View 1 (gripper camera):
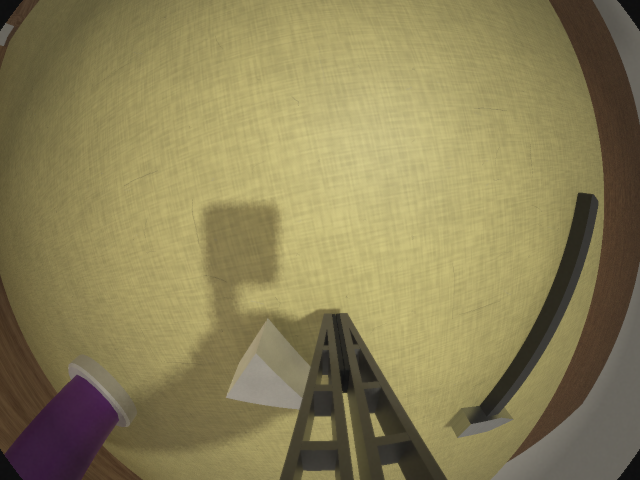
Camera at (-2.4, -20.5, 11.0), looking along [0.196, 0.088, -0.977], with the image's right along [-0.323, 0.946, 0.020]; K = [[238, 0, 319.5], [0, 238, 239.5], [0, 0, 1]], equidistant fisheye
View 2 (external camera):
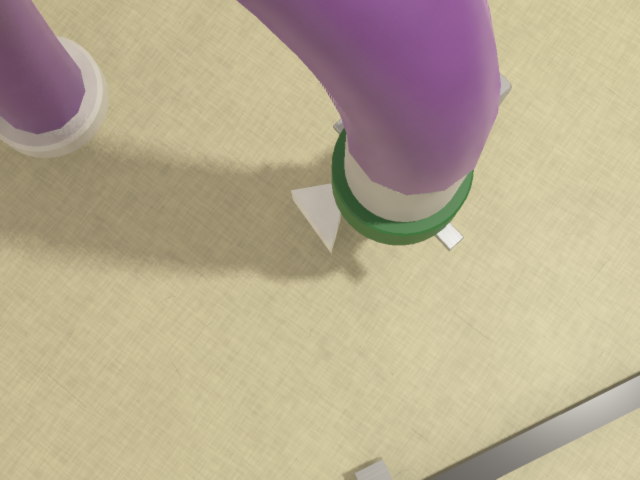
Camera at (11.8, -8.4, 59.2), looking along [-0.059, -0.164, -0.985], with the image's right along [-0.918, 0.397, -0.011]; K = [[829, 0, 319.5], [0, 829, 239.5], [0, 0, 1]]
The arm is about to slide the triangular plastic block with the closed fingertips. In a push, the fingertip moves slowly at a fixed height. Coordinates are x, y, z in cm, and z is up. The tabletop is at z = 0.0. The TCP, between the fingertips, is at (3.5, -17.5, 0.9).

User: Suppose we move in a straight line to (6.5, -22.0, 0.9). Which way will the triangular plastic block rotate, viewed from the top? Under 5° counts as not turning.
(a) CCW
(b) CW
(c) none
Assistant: a
